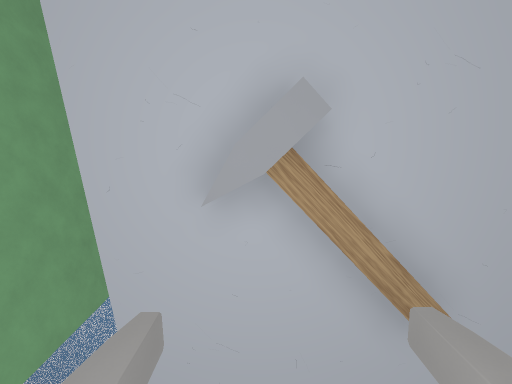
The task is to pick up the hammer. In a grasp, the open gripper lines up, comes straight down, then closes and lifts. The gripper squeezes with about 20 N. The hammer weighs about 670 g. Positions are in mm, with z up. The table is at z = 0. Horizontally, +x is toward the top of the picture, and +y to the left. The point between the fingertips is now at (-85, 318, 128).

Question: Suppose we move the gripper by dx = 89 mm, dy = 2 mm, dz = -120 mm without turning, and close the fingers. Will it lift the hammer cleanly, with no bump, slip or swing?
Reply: No

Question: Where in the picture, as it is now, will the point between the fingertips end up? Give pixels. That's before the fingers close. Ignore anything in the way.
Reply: (268, 120)
